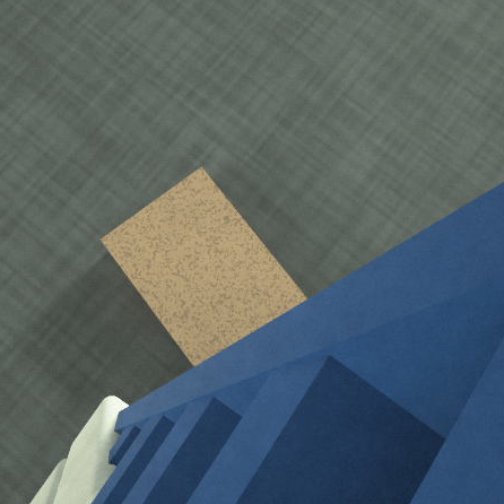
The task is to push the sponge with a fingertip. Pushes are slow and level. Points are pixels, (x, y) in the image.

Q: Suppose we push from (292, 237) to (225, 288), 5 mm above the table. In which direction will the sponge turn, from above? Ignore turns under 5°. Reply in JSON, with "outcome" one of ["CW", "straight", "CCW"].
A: {"outcome": "CW"}
